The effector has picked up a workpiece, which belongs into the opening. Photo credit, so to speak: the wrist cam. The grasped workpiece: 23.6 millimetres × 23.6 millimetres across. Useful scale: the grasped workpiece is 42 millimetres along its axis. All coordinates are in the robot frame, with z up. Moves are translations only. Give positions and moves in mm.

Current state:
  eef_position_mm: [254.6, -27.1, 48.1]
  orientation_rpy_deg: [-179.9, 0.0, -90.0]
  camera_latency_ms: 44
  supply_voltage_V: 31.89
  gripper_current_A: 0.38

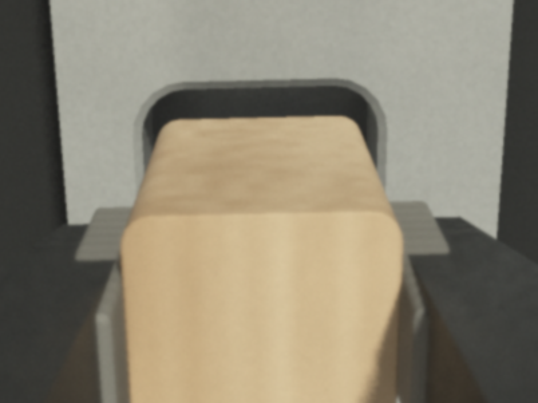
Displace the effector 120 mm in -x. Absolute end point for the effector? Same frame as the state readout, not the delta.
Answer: [134.6, -27.1, 48.1]
